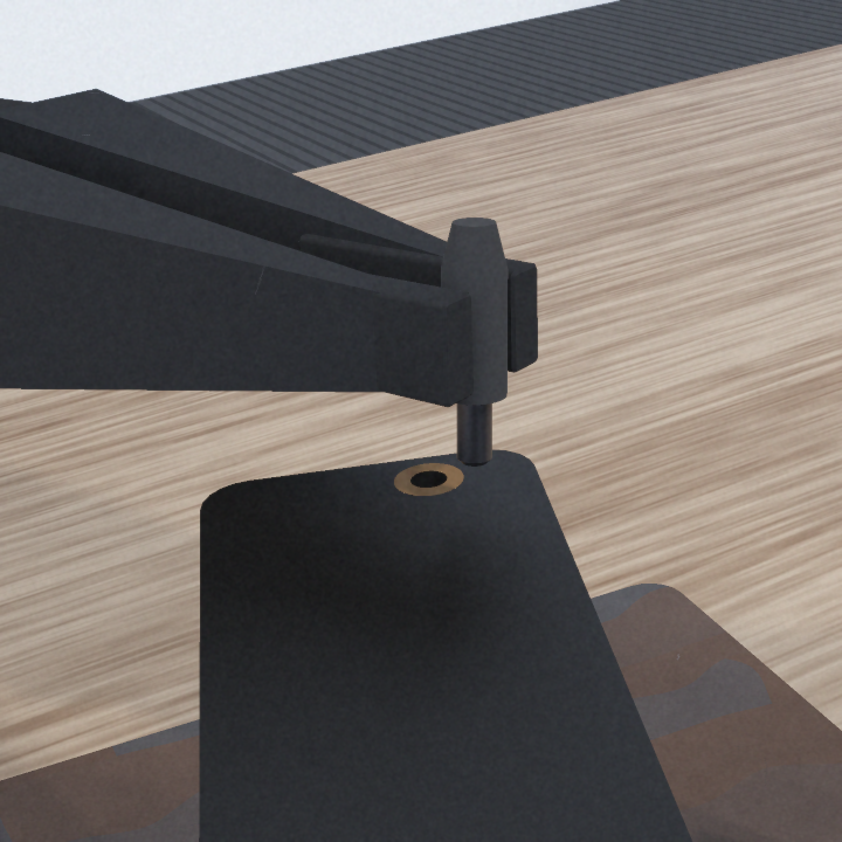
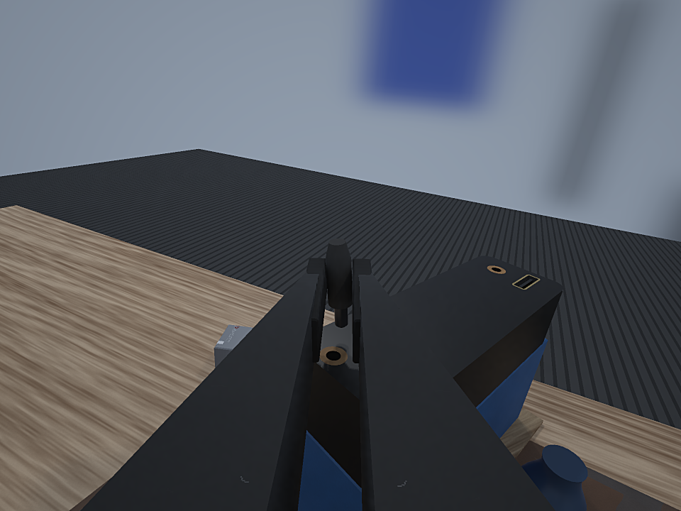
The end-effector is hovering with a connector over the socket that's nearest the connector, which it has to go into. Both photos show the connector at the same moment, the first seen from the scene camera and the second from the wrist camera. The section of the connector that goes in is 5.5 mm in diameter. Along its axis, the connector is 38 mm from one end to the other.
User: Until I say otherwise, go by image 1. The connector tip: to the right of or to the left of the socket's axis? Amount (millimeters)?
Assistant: 7.5 mm right

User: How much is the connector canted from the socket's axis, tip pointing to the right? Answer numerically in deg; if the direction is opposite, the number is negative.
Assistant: -4

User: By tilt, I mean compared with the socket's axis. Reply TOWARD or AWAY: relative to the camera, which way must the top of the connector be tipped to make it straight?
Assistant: TOWARD

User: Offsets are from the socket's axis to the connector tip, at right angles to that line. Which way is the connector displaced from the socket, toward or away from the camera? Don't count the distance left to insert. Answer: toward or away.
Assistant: toward

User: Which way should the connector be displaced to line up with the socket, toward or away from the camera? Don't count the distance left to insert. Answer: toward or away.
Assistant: away
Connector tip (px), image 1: (474, 462)
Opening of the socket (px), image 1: (428, 479)
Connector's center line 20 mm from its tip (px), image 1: (474, 338)
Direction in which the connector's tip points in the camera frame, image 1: [0.01, 0.95, 0.33]
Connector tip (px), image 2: (341, 325)
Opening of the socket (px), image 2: (333, 355)
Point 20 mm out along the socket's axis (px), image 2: (337, 313)
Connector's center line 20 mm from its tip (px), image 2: (339, 283)
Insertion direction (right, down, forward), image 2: [-0.09, 0.91, 0.41]
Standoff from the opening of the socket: 6.9 mm
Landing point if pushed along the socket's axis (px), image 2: (340, 338)
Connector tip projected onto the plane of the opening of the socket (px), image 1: (477, 501)

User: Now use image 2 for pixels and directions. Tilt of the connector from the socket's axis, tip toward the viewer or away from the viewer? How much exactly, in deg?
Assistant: 1° away
